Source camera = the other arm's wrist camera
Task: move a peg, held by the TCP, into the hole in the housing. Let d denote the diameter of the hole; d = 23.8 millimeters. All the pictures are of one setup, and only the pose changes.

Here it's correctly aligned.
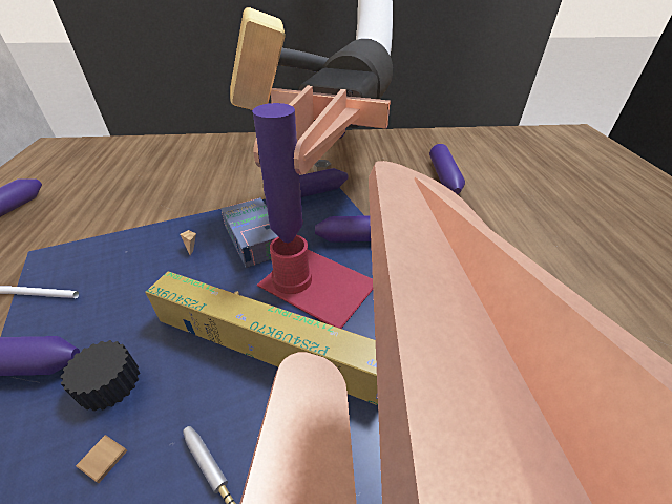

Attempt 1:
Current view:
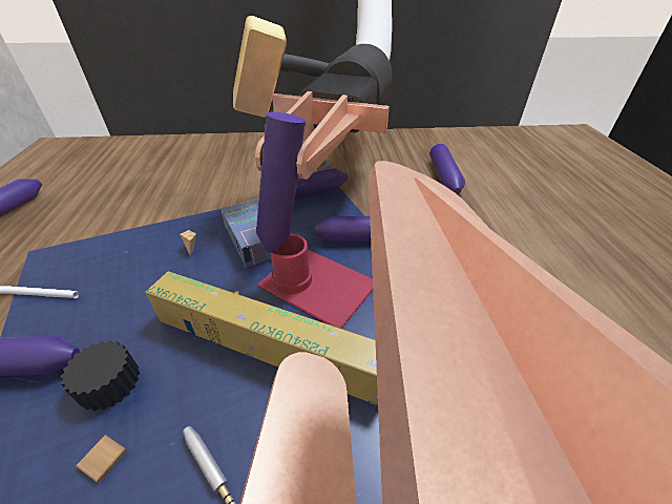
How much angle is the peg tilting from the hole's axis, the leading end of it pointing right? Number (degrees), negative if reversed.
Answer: -12

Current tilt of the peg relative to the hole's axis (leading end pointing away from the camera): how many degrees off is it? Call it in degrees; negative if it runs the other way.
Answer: -7

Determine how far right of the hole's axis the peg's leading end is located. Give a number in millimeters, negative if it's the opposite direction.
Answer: -13.1

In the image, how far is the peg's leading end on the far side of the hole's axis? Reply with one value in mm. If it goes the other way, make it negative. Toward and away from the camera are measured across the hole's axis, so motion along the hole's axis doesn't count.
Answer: -4.6

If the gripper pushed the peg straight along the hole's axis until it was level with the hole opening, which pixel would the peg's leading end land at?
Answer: (271, 251)

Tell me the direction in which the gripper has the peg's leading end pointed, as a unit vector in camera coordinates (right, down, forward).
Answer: [-0.19, 0.84, 0.51]

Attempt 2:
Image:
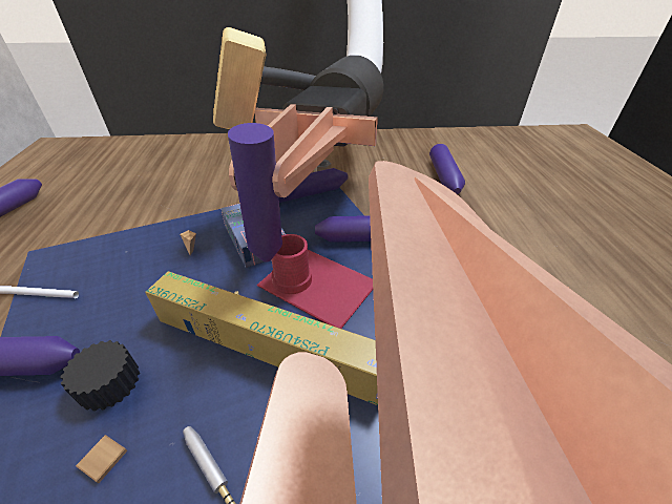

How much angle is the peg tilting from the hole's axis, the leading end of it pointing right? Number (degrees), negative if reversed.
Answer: -2

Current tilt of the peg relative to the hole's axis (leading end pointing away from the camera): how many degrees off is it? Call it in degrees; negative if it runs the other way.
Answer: 4

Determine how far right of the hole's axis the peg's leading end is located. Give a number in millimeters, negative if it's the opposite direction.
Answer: -16.7

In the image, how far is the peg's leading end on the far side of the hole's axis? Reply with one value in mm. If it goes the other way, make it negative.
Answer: -13.0

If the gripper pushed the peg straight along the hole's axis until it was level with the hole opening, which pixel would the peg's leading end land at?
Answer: (267, 259)

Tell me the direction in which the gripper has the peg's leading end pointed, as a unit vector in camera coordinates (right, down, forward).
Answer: [-0.05, 0.71, 0.70]
